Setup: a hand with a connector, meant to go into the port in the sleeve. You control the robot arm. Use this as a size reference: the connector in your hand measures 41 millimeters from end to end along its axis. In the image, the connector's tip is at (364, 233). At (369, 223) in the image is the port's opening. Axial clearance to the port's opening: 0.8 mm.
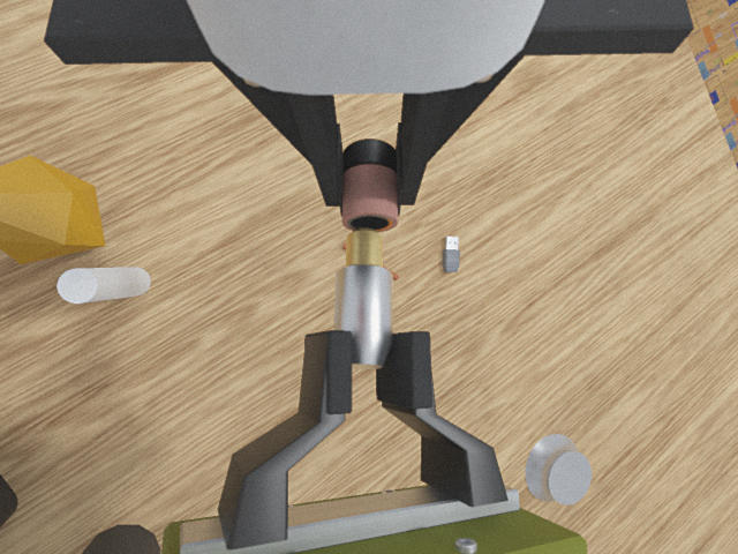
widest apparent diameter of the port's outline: 39 px
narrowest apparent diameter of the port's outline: 14 px
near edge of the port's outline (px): (370, 216)
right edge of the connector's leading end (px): (377, 233)
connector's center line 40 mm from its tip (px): (362, 361)
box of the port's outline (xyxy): [350, 216, 389, 230]
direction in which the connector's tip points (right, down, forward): [0.01, -0.94, 0.33]
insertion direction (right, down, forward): [0.00, -0.97, 0.24]
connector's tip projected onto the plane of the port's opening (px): (364, 231)
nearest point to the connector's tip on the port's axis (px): (369, 225)
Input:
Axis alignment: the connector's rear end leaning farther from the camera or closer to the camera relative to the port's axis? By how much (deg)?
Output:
closer, 6°
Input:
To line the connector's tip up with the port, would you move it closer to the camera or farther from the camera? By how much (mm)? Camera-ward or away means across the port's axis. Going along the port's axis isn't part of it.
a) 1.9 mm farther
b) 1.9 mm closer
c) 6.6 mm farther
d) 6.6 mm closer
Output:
d
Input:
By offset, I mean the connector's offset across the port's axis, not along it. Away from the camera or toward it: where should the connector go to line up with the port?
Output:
Toward it
